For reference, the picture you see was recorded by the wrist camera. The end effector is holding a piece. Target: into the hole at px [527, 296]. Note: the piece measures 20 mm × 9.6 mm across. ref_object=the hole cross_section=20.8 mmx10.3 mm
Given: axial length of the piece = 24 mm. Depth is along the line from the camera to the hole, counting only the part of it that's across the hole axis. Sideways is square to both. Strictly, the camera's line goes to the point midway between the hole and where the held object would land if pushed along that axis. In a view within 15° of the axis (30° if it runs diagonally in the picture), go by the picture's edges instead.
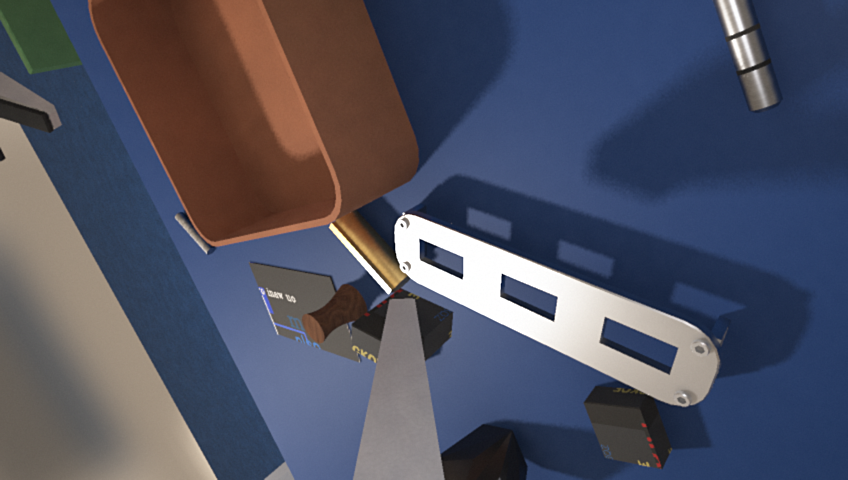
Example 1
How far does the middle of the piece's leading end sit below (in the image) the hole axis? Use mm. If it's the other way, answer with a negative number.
-17.4

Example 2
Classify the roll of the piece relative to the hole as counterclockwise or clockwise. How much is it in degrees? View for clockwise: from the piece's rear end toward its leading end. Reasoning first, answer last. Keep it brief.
Across its leading end, its midline runs from (401, 299) to (452, 324)
Matched to the hole, that would run from (401, 300) to (453, 323)
So it's rolled about 1° clockwise
Final answer: clockwise, 1°

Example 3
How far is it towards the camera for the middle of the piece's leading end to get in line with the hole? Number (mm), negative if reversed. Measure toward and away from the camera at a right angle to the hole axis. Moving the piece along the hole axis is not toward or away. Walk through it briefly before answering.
Leading end at (426, 311), hole at (527, 296)
Gap along the axis ≈ 26.0 mm
Pushed straight in, it lands at (473, 273)
Its miss has a component of 24.5 px farther from the camera
Scale that way ≈ 2.06 px/mm
Offset = 24.5 / 2.06 = 11.9 mm
Final answer: 11.9

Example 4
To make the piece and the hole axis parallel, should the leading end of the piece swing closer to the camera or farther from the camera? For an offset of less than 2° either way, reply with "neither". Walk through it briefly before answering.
Leading end at (426, 311)
20 mm back along its center line: (385, 344)
If it were straight, that would be at (382, 346)
The difference has a component of 3.4 px closer to the camera
At about 1.77 px/mm, that's 3.4 / 1.77 = 1.9 mm
Its rear end leans asin(1.9 / 20) = 5° that way, so its leading end points farther from the camera
Final answer: closer

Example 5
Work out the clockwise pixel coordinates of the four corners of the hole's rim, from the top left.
(500, 272), (558, 296), (554, 322), (499, 297)

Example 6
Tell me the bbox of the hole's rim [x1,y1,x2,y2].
[499, 272, 558, 322]

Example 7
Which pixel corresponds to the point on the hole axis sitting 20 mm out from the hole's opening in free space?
(493, 329)

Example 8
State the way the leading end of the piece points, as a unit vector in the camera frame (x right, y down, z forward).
[0.58, -0.38, 0.72]
